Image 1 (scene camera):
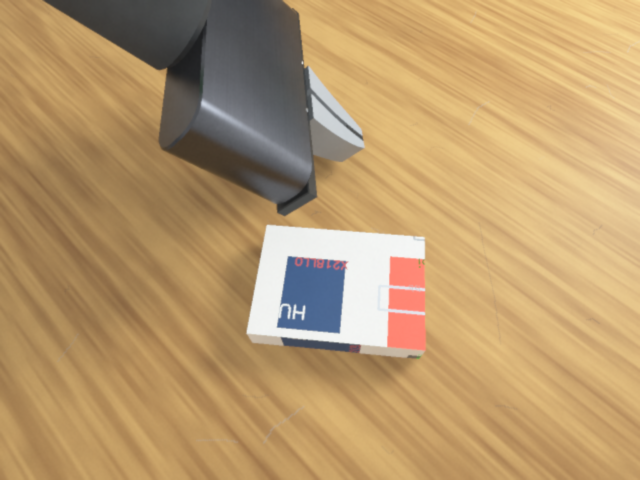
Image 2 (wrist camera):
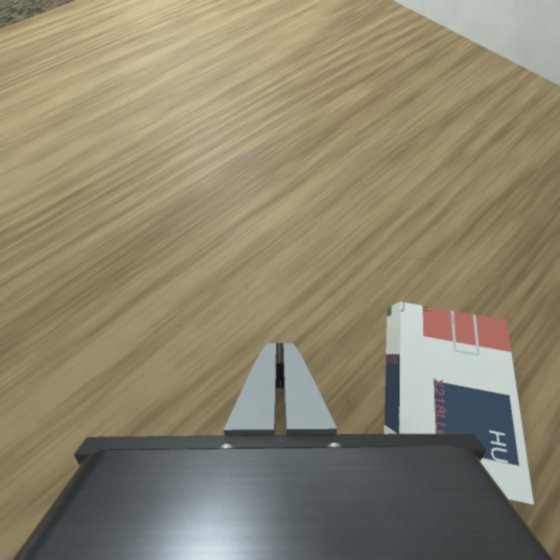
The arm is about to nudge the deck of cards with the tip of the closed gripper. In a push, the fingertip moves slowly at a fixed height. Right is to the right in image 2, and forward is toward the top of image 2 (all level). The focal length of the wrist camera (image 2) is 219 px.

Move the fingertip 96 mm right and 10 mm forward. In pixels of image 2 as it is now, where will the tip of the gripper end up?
(444, 337)

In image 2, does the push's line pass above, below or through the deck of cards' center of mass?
Above it

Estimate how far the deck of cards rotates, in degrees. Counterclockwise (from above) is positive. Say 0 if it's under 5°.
-27

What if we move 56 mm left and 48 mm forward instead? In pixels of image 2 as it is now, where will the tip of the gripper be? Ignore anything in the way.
(191, 275)
